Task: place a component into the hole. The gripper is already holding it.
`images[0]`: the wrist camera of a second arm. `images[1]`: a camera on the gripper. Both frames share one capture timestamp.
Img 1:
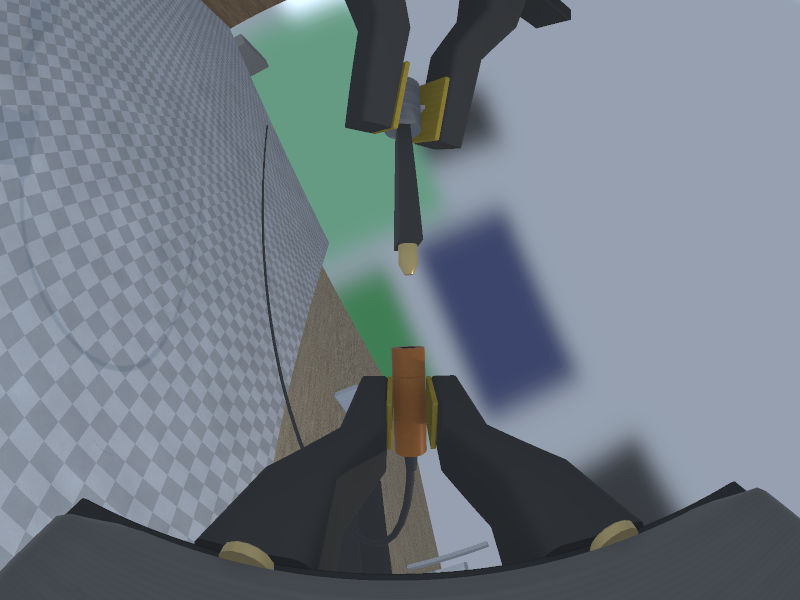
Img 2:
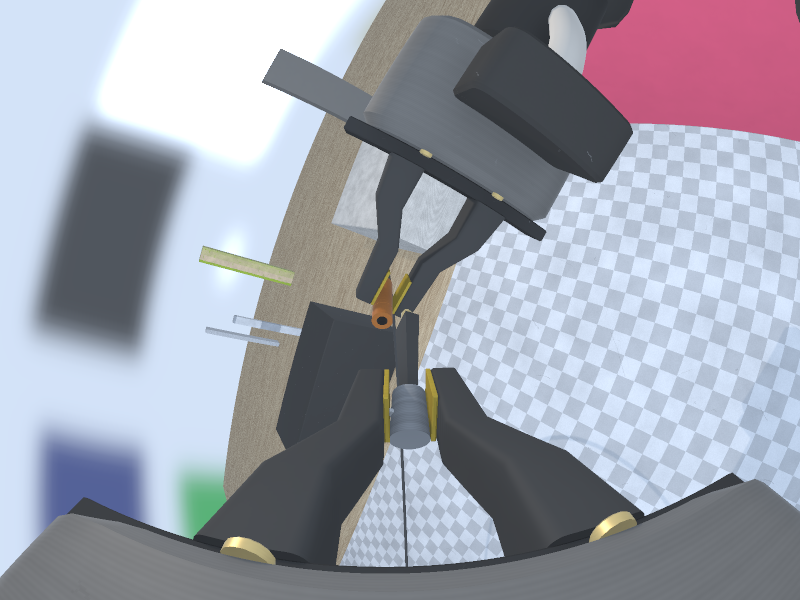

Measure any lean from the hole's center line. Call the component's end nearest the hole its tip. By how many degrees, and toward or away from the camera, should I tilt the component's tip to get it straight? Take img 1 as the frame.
3 degrees, away from the camera.
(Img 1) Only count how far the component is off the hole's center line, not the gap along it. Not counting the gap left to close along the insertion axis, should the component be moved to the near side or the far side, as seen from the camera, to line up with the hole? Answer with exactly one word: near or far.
far
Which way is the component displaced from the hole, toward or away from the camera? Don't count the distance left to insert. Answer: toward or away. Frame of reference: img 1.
toward
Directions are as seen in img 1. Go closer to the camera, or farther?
Farther.
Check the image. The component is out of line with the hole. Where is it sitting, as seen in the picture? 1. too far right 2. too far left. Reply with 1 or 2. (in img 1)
1
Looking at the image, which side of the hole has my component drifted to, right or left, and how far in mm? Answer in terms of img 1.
Right, 1 mm
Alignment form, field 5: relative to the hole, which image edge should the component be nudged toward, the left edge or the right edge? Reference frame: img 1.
Left edge
